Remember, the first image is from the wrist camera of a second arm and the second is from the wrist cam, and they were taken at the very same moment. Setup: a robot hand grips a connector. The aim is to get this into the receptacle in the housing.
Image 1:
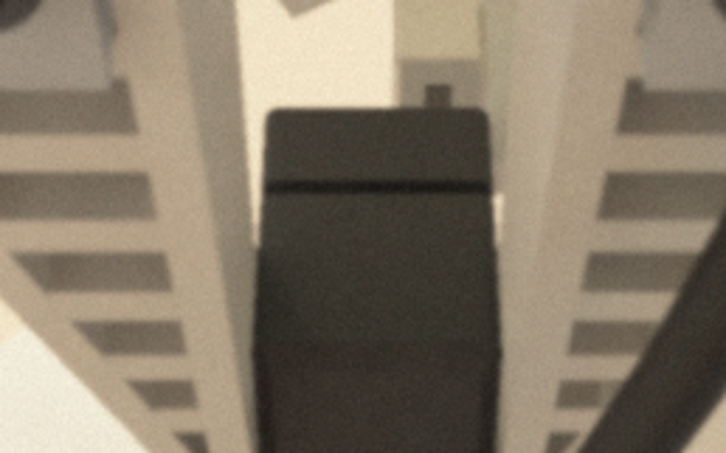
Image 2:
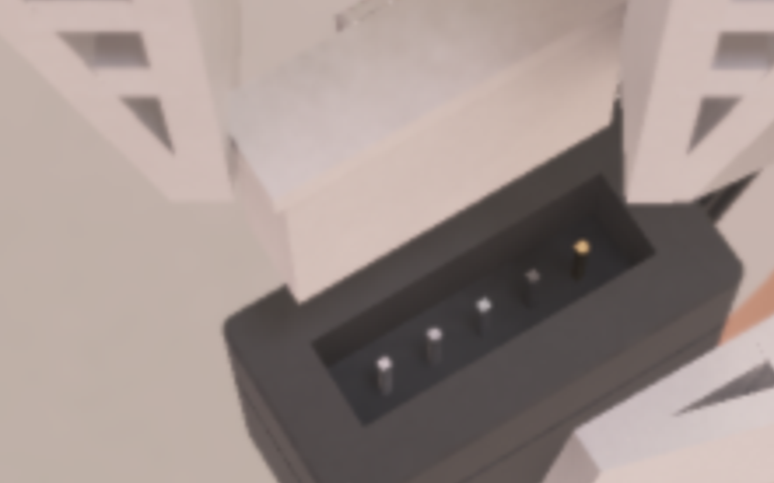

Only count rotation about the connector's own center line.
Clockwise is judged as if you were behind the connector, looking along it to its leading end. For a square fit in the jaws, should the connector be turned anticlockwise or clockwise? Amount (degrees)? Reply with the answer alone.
32 degrees clockwise
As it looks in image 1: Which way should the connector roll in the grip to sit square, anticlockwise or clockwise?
Anticlockwise
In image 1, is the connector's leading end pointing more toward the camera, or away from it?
Toward
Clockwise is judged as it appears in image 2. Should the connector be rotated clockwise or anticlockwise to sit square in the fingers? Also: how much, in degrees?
32 degrees clockwise
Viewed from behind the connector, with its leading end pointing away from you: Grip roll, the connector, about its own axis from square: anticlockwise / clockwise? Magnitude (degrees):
32 degrees anticlockwise
